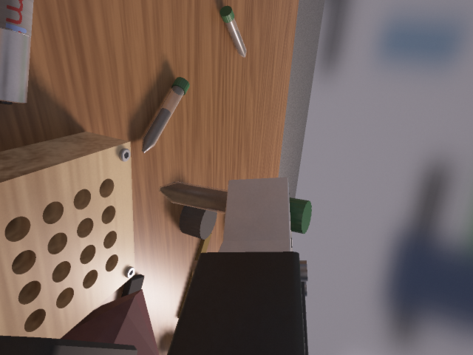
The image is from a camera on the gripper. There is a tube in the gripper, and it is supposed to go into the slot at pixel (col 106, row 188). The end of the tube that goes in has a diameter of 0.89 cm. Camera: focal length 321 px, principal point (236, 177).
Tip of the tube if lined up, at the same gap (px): (166, 205)

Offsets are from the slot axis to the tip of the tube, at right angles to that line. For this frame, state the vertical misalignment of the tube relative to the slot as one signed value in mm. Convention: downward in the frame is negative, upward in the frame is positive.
+6.1 mm

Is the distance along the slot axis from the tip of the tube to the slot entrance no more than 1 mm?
No
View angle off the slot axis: 50 degrees
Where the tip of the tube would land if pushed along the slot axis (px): (98, 171)
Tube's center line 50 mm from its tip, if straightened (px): (273, 220)
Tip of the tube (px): (160, 189)
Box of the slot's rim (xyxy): [99, 178, 114, 197]

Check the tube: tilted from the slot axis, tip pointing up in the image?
No

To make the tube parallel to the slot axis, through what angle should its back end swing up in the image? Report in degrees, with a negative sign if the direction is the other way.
-3

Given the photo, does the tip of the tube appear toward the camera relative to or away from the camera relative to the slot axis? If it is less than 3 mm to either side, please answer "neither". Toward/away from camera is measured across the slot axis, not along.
Toward

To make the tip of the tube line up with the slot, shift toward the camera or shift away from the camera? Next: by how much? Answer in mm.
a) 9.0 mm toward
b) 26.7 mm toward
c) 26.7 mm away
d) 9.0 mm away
d

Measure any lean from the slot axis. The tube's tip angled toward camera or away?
away

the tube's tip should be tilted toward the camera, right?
yes
